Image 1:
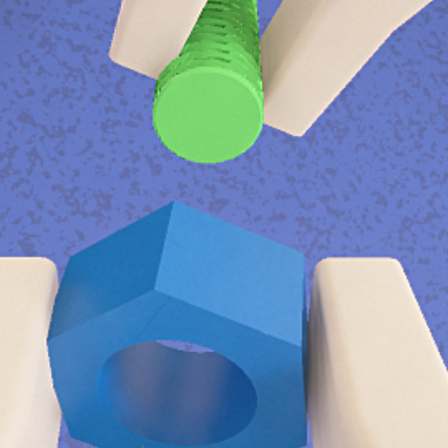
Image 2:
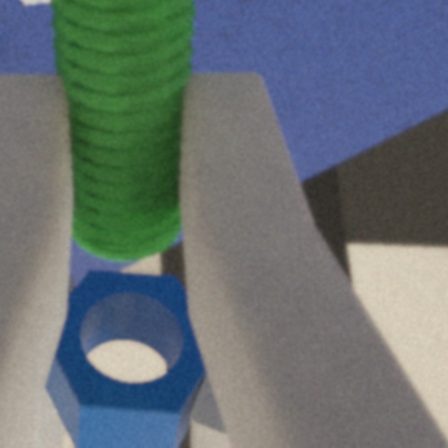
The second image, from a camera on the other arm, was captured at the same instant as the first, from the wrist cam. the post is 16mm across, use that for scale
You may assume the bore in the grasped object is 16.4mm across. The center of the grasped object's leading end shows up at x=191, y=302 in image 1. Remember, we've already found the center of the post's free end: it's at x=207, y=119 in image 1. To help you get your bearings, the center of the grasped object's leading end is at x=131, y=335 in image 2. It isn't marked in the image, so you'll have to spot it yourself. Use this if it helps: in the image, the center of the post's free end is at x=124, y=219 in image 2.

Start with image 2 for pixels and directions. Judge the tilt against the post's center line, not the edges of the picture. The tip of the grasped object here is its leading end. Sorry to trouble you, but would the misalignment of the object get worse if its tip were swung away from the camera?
No
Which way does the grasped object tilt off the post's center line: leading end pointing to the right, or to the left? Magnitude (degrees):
right, 4°
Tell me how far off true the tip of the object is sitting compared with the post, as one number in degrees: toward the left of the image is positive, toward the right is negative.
-4°
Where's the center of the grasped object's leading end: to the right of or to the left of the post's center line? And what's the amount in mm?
right, 1.0 mm
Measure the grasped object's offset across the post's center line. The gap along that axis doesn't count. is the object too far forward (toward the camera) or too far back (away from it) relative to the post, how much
too far back, 5.2 mm
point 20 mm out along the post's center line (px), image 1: x=204, y=207
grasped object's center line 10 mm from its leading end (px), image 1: x=180, y=369
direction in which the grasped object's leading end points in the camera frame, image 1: [0.15, -0.64, 0.75]
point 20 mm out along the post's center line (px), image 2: x=124, y=316
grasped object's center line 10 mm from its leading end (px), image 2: x=126, y=370
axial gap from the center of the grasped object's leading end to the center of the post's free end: 31.1 mm
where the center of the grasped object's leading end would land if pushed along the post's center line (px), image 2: x=131, y=192
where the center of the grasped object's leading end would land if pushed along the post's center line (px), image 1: x=198, y=150
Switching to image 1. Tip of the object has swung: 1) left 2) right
2
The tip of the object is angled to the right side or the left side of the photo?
It is angled to the right side.
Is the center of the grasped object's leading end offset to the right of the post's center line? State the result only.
no
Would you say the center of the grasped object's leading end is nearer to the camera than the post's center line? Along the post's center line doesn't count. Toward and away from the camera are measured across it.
no
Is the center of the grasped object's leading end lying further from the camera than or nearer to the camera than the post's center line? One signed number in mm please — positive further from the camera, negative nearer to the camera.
5.1
